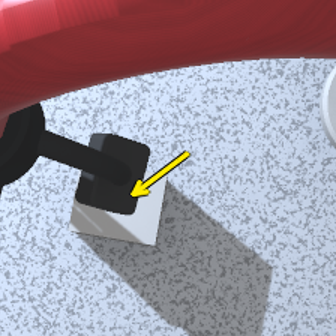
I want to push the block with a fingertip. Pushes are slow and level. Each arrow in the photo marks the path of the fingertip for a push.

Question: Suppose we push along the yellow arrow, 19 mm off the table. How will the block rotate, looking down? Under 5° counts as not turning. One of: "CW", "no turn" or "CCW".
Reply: CW
